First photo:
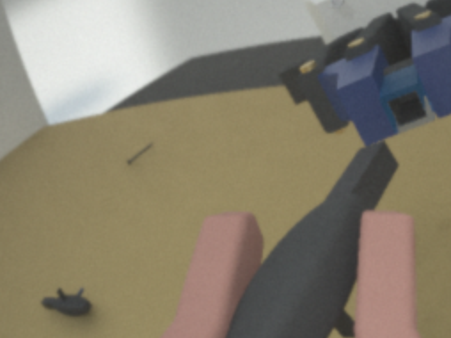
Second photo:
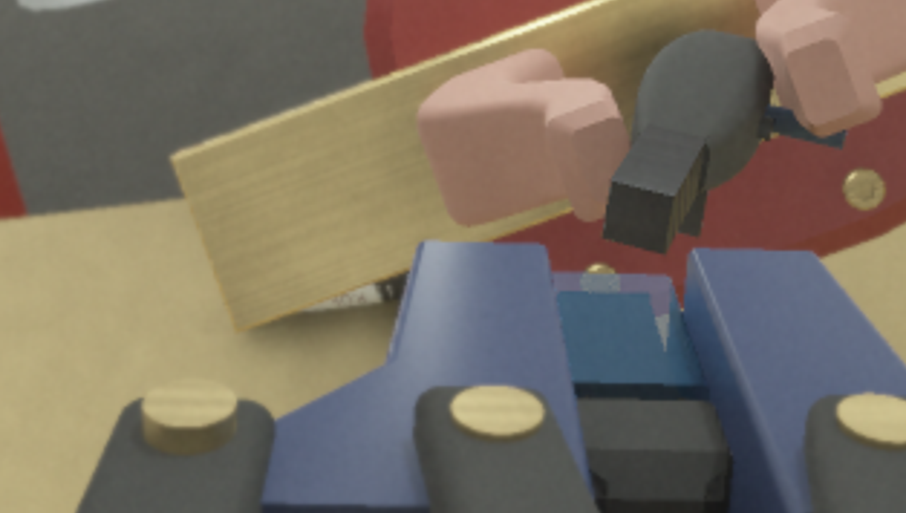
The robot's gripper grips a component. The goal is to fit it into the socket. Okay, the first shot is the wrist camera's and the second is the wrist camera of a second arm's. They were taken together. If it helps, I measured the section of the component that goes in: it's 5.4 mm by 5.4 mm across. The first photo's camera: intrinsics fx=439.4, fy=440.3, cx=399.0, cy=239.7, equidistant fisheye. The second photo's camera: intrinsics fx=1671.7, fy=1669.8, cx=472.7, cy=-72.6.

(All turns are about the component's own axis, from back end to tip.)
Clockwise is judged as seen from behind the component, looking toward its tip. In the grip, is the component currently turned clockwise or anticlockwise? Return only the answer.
anticlockwise

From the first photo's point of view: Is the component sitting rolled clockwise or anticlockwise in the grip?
anticlockwise

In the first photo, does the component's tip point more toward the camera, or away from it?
away

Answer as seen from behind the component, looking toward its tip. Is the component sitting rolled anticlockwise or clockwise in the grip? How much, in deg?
30° anticlockwise
